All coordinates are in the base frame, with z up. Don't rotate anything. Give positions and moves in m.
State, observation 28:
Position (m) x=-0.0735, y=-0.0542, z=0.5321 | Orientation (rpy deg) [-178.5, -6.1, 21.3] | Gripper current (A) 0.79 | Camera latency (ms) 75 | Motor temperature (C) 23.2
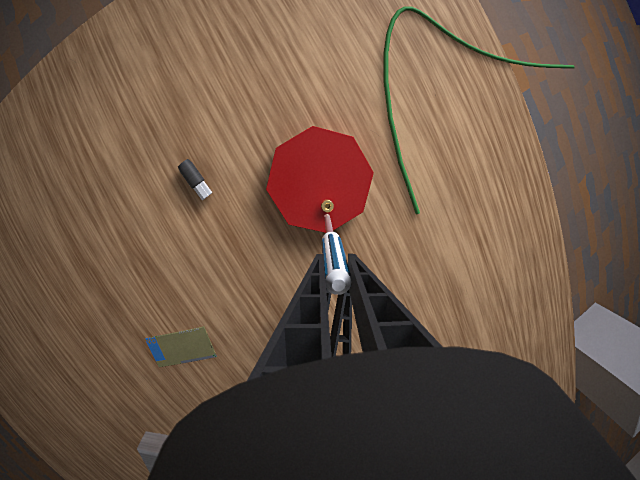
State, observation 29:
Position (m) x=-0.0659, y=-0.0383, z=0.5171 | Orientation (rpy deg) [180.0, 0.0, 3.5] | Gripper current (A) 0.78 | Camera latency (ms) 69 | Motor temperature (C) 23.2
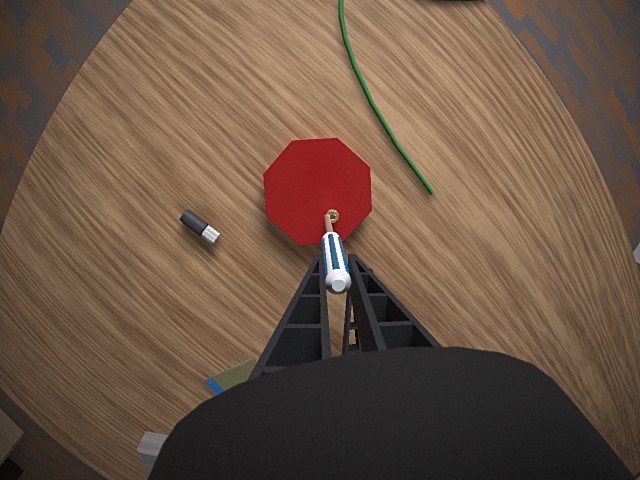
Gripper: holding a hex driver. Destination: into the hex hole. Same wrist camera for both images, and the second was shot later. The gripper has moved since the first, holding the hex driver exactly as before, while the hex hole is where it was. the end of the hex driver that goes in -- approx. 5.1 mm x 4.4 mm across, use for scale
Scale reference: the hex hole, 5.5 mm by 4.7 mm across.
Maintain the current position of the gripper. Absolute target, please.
x=-0.0659, y=-0.0383, z=0.5171
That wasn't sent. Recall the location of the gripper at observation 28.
x=-0.0735, y=-0.0542, z=0.5321
